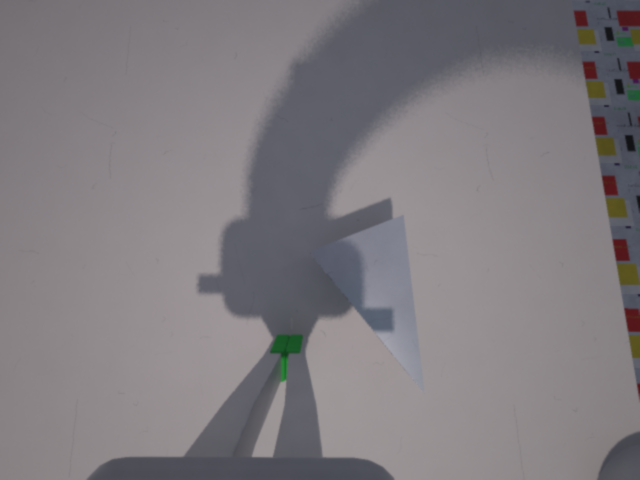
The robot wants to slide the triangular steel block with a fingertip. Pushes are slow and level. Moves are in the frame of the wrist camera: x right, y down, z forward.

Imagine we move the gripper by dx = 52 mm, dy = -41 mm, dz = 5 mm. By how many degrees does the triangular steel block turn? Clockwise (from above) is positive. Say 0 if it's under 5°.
0

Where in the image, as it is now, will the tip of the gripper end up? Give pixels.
(363, 287)
